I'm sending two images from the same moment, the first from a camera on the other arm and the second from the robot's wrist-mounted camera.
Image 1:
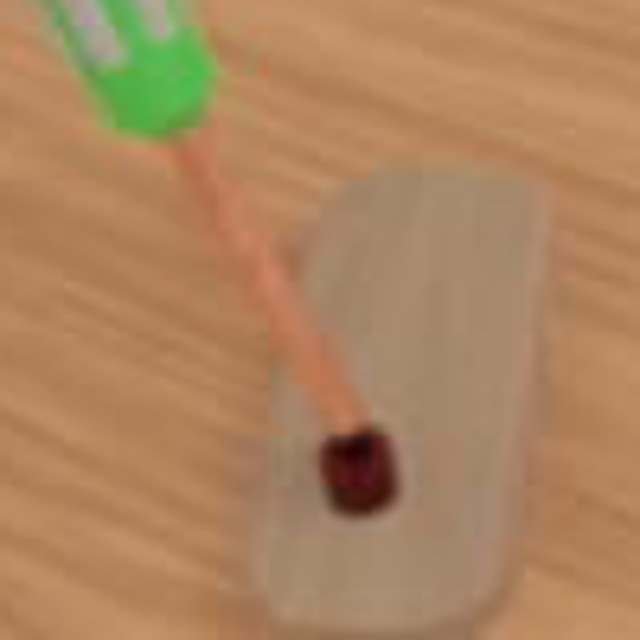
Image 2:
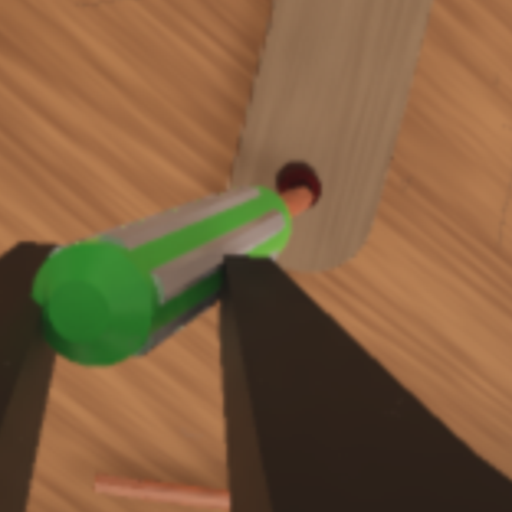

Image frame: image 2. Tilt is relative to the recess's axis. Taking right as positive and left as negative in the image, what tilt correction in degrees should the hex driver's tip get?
-11°

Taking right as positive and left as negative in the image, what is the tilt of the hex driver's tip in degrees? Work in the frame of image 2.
11°

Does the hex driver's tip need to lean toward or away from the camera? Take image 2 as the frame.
It needs to lean toward the camera.
